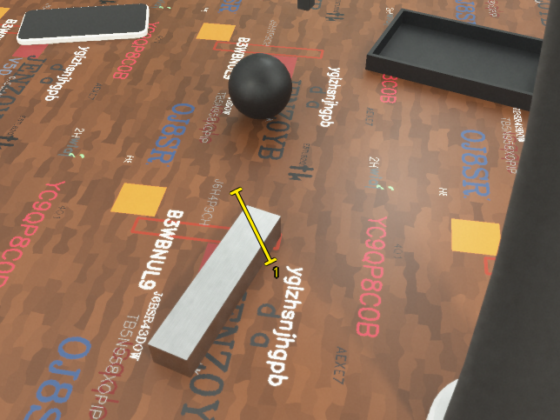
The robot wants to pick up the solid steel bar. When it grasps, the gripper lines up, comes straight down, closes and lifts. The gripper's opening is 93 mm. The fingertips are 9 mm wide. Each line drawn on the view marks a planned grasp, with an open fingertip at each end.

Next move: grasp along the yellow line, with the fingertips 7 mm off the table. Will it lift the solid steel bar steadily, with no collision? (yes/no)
no
